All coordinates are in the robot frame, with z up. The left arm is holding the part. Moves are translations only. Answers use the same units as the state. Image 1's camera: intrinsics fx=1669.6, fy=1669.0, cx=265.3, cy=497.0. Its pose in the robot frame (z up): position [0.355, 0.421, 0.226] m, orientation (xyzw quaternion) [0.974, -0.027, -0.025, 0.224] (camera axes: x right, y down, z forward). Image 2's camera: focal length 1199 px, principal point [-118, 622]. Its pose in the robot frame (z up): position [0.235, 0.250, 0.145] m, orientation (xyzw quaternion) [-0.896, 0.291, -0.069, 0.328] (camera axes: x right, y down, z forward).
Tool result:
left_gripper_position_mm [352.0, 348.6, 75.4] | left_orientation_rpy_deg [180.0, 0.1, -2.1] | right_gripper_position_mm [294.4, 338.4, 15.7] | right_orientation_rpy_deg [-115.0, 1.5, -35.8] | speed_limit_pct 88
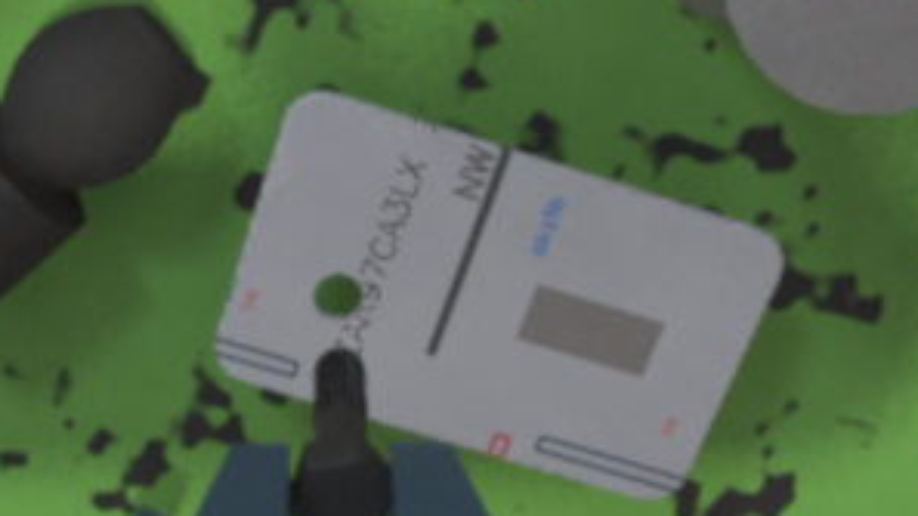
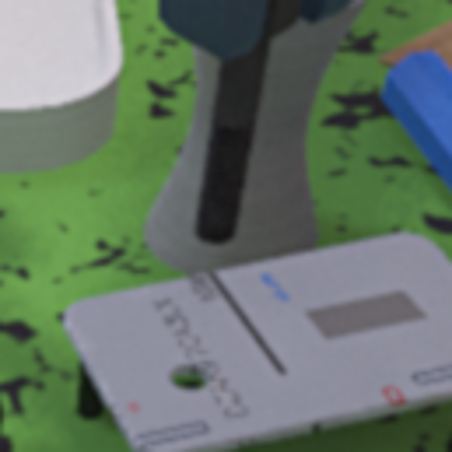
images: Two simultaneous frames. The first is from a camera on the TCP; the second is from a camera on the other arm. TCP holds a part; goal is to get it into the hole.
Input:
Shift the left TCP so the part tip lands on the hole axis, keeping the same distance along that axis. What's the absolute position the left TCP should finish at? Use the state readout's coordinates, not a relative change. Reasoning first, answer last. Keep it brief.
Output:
Now at [352.0, 348.6, 75.4]
Move by [-0.1, 0.0, 0.0]
x: 352.0 - 0.1 = 351.9
y: 348.6 + 0.0 = 348.6
z: 75.4 + 0.0 = 75.4
=> [351.9, 348.6, 75.4]
